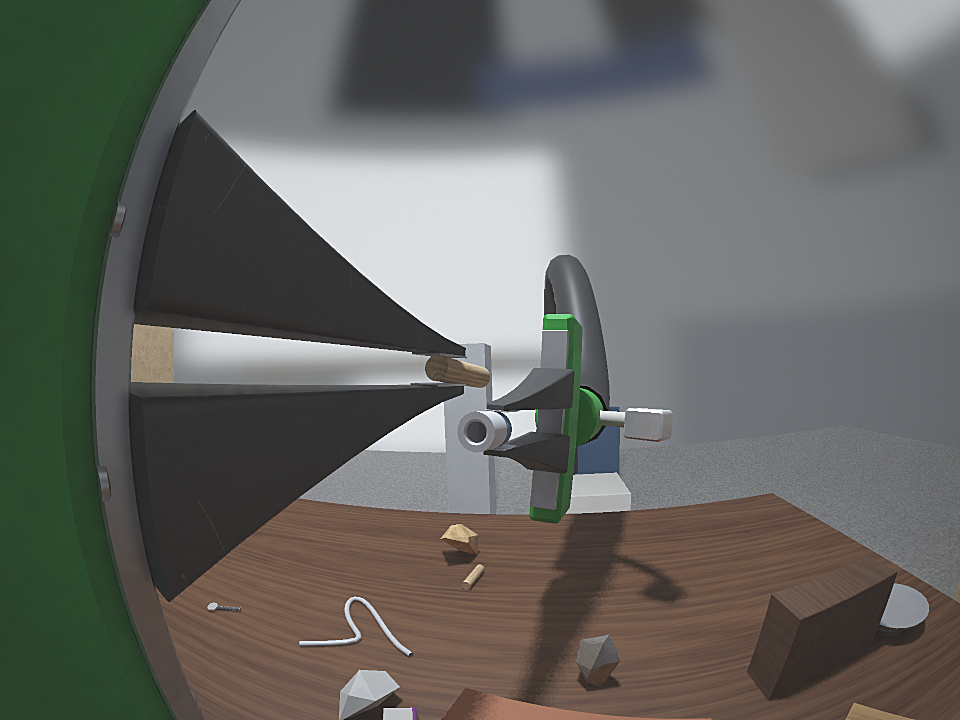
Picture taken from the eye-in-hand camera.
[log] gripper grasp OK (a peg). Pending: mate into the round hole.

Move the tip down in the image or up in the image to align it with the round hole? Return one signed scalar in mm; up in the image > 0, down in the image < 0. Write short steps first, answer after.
Tip at (480,377), round hole at (475,432)
Gap along the axis ≈ 2.6 mm
Pushed straight in, it lands at (482,377)
Its miss has a component of 54.3 px up in the image
Scale that way ≈ 2.35 px/mm
Offset = 54.3 / 2.35 = 23.1 mm
=> -23.1
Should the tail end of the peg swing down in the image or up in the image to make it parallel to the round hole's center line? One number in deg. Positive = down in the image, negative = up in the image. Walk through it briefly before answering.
Tip at (480,377)
30 mm back along its center line: (446,370)
If it were straight, that would be at (446,371)
The difference has a component of 1.9 px up in the image
At about 2.85 px/mm, that's 1.9 / 2.85 = 0.7 mm
Its tail end leans asin(0.7 / 30) = 1° that way, so its tip points down in the image
=> 1
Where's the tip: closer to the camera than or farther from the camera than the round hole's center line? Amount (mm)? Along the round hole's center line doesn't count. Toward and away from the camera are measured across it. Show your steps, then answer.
Tip at (480,377), round hole at (475,432)
Gap along the axis ≈ 2.6 mm
Pushed straight in, it lands at (482,377)
Its miss has a component of 7.3 px closer to the camera
Scale that way ≈ 2.15 px/mm
Offset = 7.3 / 2.15 = 3.4 mm
=> closer, 3.4 mm
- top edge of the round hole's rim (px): (475,421)
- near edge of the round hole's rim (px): (485,432)
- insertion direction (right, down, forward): [0.40, 0.10, 0.91]
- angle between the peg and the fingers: 5°
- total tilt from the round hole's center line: 1°
